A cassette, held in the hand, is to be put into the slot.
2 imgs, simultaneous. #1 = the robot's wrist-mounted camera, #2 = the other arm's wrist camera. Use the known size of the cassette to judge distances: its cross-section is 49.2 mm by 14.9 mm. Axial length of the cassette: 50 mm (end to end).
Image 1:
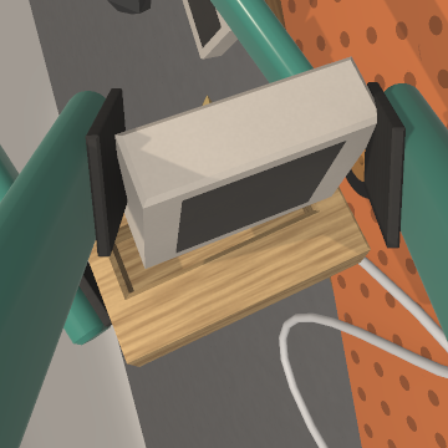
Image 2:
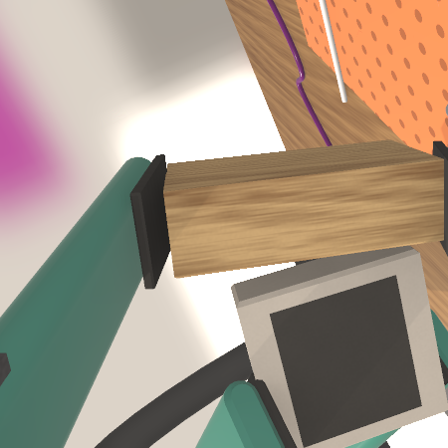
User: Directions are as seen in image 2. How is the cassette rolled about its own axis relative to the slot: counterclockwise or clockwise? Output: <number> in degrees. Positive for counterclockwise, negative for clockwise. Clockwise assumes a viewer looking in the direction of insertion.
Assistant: -1
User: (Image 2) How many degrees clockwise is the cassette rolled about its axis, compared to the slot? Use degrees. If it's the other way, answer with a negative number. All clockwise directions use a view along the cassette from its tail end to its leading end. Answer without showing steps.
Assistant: 1
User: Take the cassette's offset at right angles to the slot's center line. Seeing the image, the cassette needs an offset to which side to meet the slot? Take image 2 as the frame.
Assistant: The left
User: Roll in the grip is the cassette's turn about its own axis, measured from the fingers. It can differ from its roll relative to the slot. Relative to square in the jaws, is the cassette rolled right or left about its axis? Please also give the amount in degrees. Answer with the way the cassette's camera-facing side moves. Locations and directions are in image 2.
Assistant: Left, 22°
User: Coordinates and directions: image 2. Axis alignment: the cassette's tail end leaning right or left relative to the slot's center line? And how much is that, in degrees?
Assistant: Right, 8°
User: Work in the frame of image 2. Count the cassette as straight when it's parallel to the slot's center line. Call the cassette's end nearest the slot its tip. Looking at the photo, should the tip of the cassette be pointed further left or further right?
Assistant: It should be pointed further right.
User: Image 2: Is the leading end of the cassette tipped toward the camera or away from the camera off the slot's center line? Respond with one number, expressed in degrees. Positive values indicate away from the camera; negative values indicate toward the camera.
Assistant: -1
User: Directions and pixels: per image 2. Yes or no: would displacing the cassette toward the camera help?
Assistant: Yes
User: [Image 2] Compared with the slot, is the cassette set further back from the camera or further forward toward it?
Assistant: Further back
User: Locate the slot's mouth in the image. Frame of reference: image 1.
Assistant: [209, 220]
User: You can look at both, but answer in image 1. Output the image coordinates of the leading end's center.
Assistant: [229, 205]
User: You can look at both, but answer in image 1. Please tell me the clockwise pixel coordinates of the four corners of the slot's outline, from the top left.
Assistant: [105, 232], [285, 153], [313, 208], [128, 292]
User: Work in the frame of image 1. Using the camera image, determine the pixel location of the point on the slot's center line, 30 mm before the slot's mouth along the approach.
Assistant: [201, 189]
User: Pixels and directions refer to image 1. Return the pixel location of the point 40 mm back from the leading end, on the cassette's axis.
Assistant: [249, 144]
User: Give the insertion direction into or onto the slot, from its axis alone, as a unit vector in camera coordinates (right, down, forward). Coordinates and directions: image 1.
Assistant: [-0.01, 0.36, 0.93]
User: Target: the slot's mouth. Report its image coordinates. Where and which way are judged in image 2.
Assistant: [299, 241]
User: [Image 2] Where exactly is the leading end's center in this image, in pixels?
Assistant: [322, 266]
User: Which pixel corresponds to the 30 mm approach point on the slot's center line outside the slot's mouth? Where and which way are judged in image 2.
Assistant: [308, 347]
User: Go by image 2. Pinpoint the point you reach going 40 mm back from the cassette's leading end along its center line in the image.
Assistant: [352, 397]
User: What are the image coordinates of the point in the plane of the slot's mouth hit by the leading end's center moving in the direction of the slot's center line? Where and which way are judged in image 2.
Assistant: [320, 238]
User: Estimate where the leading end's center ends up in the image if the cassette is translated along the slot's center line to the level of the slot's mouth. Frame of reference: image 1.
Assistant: [230, 212]
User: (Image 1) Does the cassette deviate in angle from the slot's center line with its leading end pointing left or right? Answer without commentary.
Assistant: Left
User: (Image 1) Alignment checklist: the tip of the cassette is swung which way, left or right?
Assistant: left
